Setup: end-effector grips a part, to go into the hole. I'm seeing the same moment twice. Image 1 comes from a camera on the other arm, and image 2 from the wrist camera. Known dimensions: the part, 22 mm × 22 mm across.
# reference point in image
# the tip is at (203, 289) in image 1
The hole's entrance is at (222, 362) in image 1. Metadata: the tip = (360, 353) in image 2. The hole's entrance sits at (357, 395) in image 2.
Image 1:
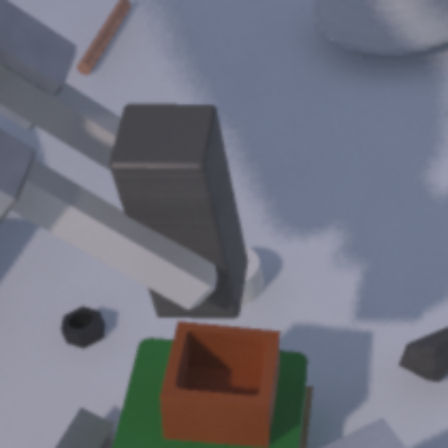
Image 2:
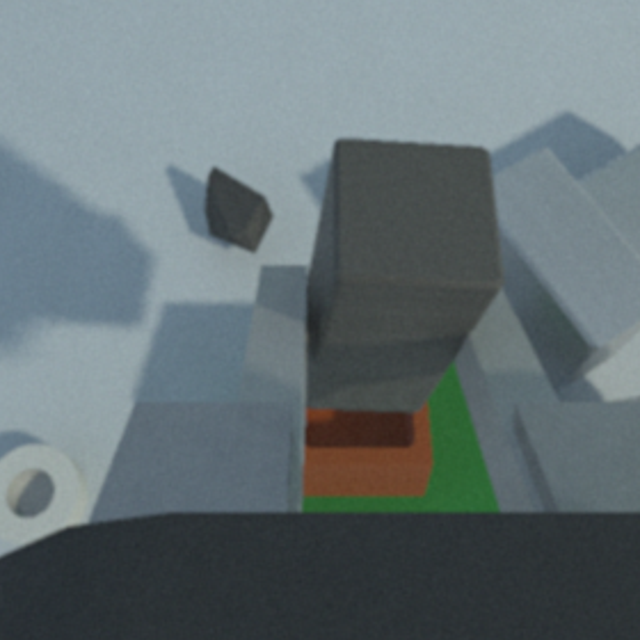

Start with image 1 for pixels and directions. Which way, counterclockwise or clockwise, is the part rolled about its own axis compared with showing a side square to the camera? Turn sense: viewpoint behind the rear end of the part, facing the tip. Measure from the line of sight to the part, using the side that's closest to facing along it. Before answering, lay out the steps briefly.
Across its tip, its midline runs from (165, 288) to (241, 289)
Square to the camera, that would run from (165, 297) to (241, 280)
So it's rolled about 18° clockwise
Final answer: clockwise

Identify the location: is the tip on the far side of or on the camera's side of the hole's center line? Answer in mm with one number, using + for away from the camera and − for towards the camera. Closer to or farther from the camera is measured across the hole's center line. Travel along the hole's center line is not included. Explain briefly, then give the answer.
Image 1: tip at (203, 289), hole at (222, 362)
Image 2: tip at (360, 353), hole at (357, 395)
Let g be the gap along the axis, d the offset away from image 1's camera, and s the offset to the right in image 1
s ≈ -4.6 mm
In image 1 it looks 19.8 mm out along the axis: 0.69 g + 0.73 d + 0.01 s = 19.8
In image 2 it looks -0.1 mm across the axis (right is positive): -0.97 d - 0.25 s = -0.1
Solving: g = 27.4 mm, d = 1.3 mm
Final answer: +1.3

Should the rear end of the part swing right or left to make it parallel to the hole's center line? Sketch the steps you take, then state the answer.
Tip at (203, 289)
50 mm back along its center line: (166, 145)
If it were straight, that would be at (198, 134)
The difference has a component of 32.4 px left
At about 4.36 px/mm, that's 32.4 / 4.36 = 7.4 mm
Its rear end leans asin(7.4 / 50) = 9° that way, so its tip points right
Final answer: right

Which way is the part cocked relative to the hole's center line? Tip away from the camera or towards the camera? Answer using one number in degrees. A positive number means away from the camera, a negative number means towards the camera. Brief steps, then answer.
If it were straight, the part would be seen about 47° from end-on
It's seen about 43° from end-on
Its rear end leans 47 - 43 = 4° towards the camera, so its tip points away from the camera
Final answer: +4
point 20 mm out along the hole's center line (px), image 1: (221, 312)
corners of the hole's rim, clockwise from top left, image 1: (187, 329), (267, 337), (258, 396), (173, 388)
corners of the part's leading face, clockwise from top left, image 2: (306, 300), (412, 305), (417, 409), (304, 405)
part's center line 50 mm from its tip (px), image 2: (411, 221)
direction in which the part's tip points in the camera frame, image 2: [-0.10, 0.51, 0.86]
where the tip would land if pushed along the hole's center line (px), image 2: (355, 416)
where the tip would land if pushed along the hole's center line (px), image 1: (205, 359)
